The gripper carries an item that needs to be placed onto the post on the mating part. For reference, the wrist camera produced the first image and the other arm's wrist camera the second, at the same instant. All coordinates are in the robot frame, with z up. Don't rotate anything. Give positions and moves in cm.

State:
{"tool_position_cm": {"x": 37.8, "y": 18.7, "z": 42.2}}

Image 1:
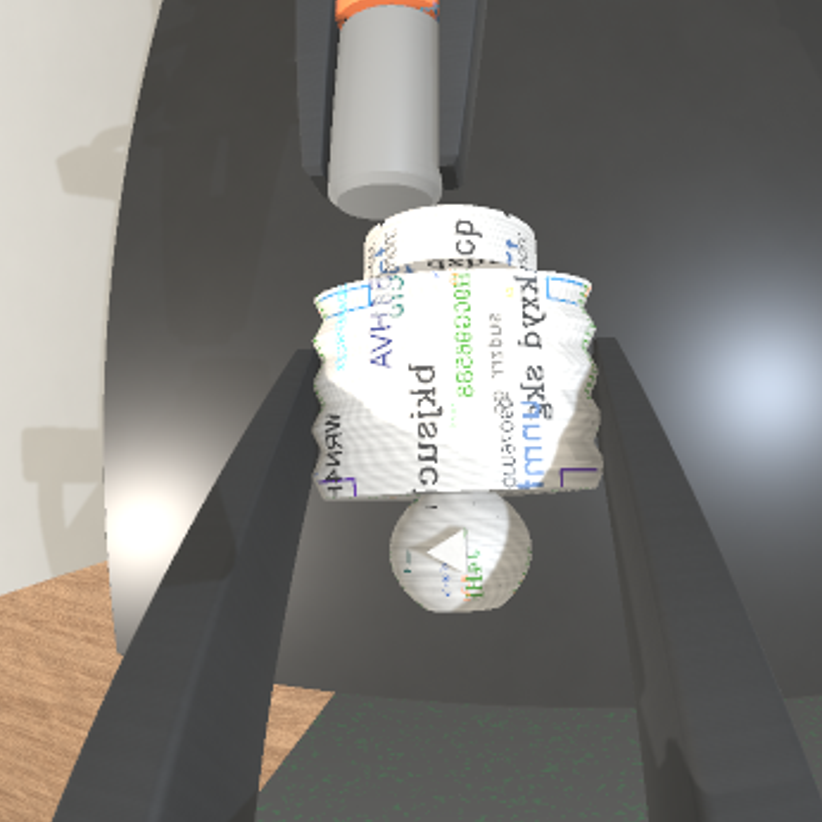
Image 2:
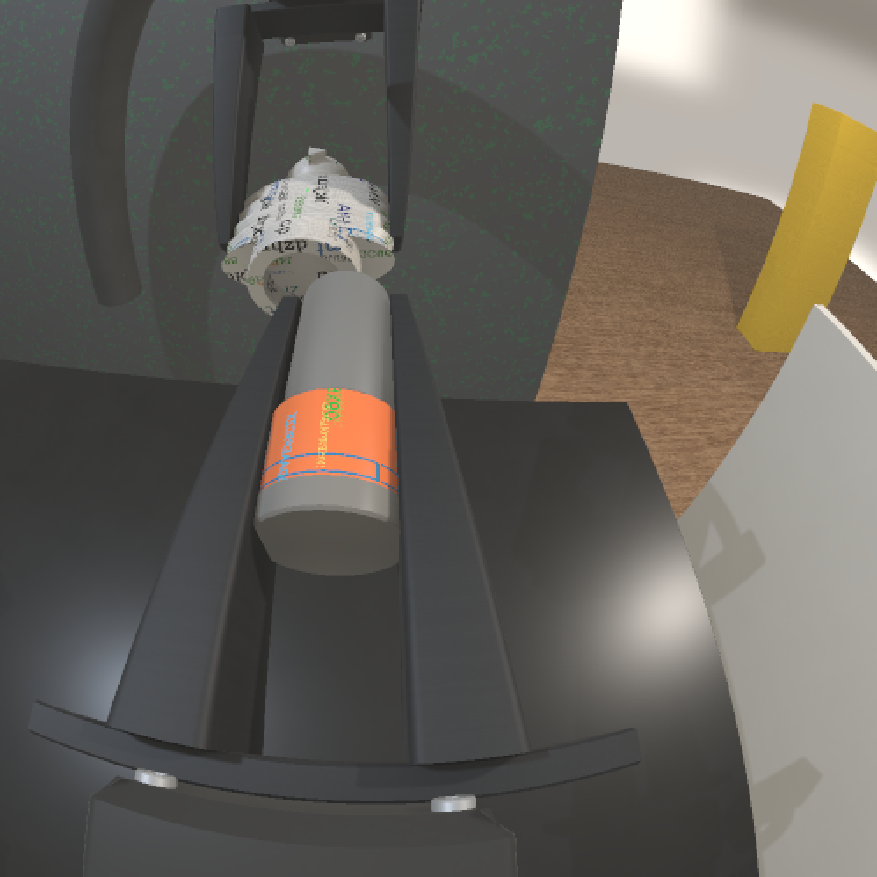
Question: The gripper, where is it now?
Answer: {"x": 37.8, "y": 18.7, "z": 42.2}
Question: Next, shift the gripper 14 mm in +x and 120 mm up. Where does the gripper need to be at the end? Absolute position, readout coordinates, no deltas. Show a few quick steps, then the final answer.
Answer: Now at {"x": 37.8, "y": 18.7, "z": 42.2}
Move by {"x": 1.4, "y": 0.0, "z": 12.0}
x: 37.8 + 1.4 = 39.2
y: 18.7 + 0.0 = 18.7
z: 42.2 + 12.0 = 54.2
So: {"x": 39.2, "y": 18.7, "z": 54.2}
